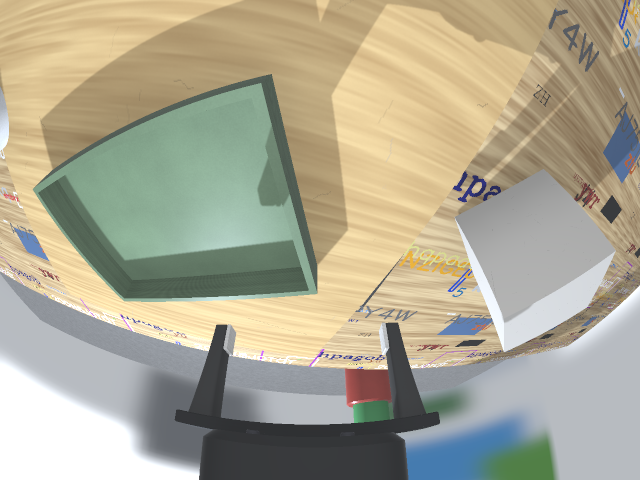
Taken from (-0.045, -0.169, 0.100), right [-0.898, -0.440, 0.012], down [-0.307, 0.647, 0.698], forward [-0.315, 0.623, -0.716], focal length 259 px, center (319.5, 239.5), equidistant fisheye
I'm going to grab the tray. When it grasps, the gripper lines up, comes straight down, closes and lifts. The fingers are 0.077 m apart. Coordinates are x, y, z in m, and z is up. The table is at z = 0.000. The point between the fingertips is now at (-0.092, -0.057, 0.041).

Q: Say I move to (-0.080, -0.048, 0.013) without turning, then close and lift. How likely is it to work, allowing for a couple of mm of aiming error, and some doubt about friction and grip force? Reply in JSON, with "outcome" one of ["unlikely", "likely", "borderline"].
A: {"outcome": "unlikely"}

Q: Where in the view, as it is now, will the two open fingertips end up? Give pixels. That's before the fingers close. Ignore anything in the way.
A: (220, 288) and (347, 287)
